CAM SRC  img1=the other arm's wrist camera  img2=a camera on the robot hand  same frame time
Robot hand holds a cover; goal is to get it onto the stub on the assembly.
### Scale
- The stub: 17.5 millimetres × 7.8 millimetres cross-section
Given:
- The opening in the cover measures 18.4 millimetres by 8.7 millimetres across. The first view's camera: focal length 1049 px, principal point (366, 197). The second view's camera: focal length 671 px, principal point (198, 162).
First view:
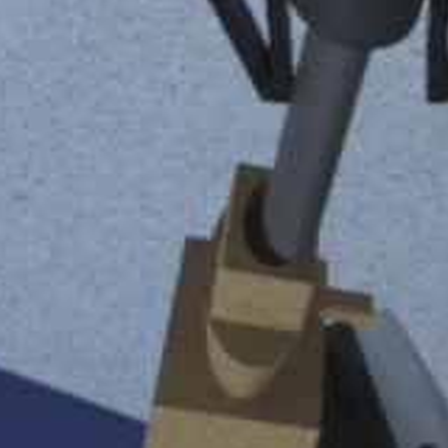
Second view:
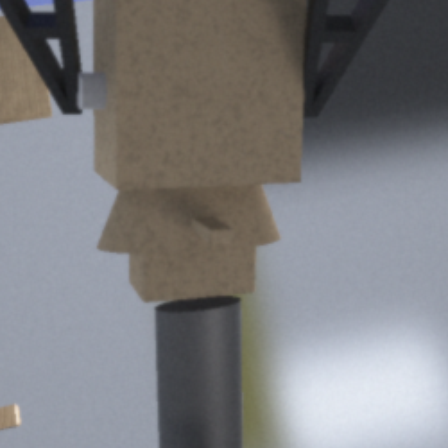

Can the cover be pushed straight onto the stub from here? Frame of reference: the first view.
Not yet. Shift the cover 2.1 mm right and 0.6 mm towards the camera. Then slide it straight on.

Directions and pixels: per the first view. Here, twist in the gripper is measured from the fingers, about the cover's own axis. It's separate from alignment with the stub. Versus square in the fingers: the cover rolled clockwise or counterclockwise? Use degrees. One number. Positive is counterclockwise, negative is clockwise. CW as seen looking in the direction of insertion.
18

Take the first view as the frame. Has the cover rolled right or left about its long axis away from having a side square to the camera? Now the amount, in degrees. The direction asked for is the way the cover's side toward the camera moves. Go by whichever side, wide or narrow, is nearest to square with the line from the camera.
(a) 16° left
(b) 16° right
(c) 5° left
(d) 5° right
d
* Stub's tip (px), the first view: (292, 212)
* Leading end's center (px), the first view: (274, 219)
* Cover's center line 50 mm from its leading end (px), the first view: (221, 435)
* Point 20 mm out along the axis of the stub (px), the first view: (266, 308)
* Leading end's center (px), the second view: (191, 287)
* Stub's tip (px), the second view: (198, 303)
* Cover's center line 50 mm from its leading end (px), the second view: (194, 28)
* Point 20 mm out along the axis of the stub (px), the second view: (196, 202)
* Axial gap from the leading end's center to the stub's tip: 2.7 mm
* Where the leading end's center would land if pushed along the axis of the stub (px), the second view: (191, 300)
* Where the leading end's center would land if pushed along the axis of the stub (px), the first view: (277, 206)

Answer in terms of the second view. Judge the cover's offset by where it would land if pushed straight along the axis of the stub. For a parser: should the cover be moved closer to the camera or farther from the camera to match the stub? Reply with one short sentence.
It should be moved closer to the camera.

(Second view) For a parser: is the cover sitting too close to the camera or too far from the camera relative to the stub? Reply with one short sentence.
It is too far from the camera.

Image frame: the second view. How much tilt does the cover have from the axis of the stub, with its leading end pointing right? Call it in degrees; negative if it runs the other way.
-2

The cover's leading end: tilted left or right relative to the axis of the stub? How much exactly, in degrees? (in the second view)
Left, 2°
